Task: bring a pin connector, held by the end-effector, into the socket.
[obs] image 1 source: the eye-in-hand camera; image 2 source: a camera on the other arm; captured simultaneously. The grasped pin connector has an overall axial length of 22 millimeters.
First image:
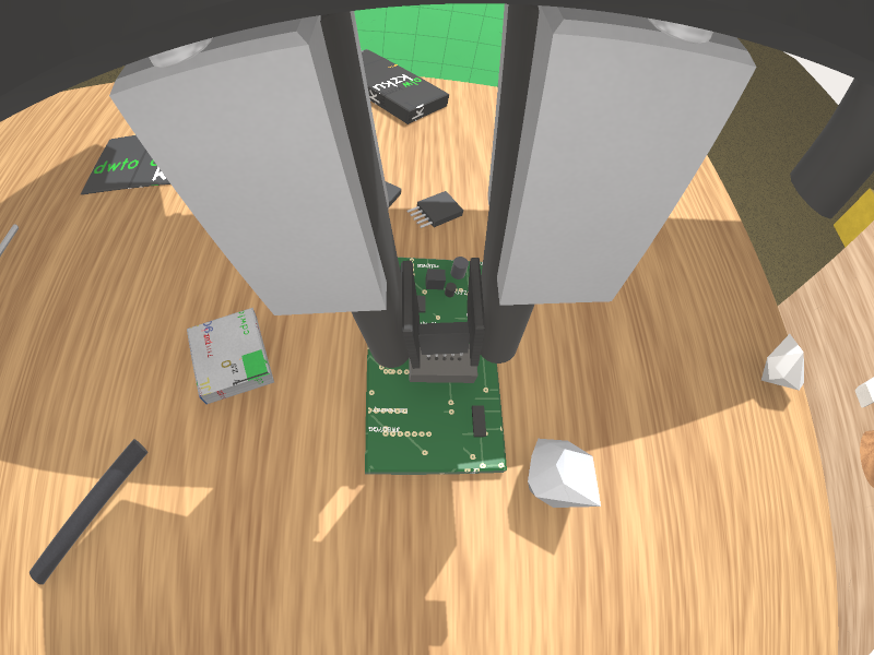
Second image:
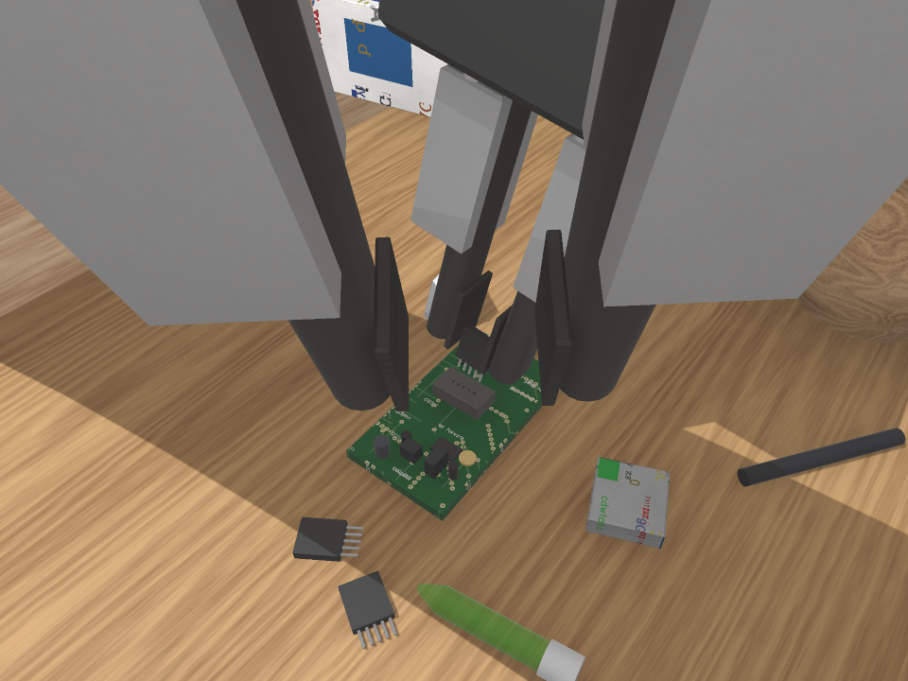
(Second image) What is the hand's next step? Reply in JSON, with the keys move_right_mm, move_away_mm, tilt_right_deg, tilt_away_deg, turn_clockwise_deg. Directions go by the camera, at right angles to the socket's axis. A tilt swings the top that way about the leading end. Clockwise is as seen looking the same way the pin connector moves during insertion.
{"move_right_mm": -1.9, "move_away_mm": -1.0, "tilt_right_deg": -11, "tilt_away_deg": 1, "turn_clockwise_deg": 0}
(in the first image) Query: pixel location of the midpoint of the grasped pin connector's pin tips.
(444, 355)
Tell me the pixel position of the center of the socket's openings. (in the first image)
(444, 358)
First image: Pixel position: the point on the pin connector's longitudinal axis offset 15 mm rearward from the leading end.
(444, 337)
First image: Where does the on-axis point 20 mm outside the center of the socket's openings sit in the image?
(455, 329)
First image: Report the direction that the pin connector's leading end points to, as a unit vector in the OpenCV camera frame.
[0.03, 0.39, 0.92]
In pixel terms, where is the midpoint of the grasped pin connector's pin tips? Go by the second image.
(468, 373)
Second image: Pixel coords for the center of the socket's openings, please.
(463, 386)
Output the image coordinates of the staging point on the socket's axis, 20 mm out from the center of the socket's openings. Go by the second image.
(464, 350)
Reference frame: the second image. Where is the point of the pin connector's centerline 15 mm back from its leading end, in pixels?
(477, 347)
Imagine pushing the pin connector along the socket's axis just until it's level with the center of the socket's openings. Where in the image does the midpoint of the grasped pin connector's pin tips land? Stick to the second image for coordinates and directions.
(468, 385)
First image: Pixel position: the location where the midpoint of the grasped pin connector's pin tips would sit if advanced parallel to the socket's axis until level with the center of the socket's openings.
(441, 363)
